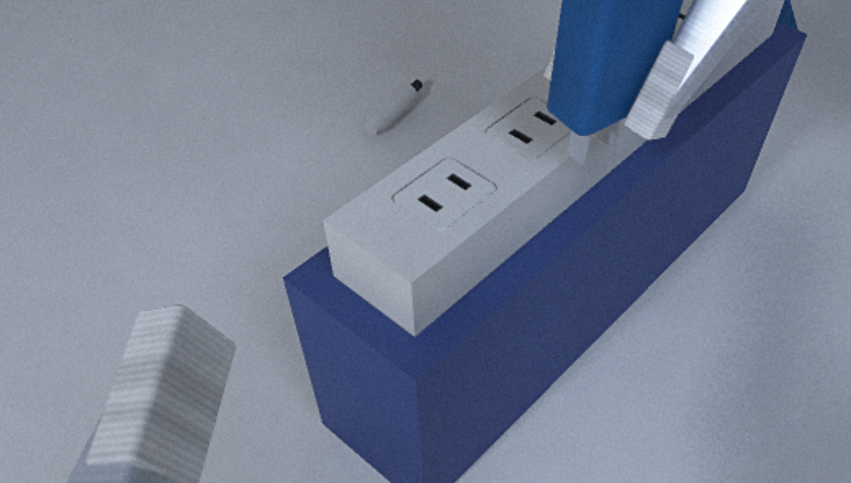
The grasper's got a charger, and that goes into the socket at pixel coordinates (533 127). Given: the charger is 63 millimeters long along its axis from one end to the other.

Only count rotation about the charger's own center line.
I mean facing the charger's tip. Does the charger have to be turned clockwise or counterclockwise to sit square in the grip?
Clockwise
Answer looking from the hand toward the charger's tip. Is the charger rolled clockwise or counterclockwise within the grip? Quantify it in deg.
Clockwise, 11°
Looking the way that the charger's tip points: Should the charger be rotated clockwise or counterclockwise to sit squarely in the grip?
Counterclockwise
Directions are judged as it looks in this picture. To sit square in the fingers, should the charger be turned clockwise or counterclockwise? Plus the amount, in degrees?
Counterclockwise, 11°
